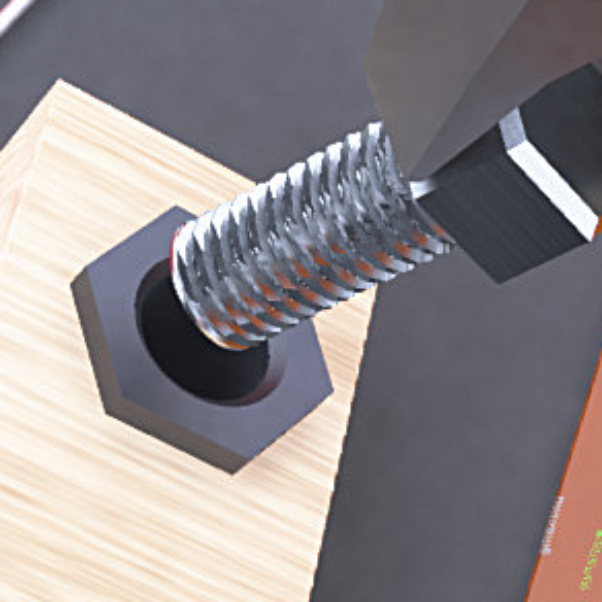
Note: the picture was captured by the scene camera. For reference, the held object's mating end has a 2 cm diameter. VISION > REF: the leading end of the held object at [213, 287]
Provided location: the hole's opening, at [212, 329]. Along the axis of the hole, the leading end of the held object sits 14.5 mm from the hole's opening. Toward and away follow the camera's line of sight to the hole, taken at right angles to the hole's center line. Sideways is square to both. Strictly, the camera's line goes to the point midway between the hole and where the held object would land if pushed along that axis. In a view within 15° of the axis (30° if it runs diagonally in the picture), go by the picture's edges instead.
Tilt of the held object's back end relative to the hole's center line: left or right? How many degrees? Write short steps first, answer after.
Tip at [213, 287]
50 mm back along its center line: [505, 139]
If it were straight, that would be at [400, 95]
The difference has a component of 106.6 px right
At about 7.87 px/mm, that's 106.6 / 7.87 = 13.5 mm
Its back end leans asin(13.5 / 50) = 16° that way, so its tip points left
Answer: 16 degrees right
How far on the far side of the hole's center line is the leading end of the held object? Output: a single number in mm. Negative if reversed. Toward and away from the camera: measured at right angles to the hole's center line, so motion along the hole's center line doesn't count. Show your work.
Tip at [213, 287], hole at [212, 329]
Gap along the axis ≈ 14.5 mm
Pushed straight in, it lands at [165, 336]
Its miss has a component of 37.8 px toward the camera
Scale that way ≈ 5.24 px/mm
Offset = 37.8 / 5.24 = 7.2 mm
Answer: -7.2
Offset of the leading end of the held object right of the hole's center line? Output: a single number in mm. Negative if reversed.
-4.1
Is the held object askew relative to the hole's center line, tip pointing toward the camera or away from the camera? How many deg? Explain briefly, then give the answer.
If it were straight, the held object would be seen about 42° from end-on
It's seen about 58° from end-on
Its back end leans 58 - 42 = 16° away from the camera, so its tip points toward the camera
Answer: 16 degrees toward
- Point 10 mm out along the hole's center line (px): [245, 296]
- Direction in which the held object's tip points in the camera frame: [-0.80, 0.35, 0.49]
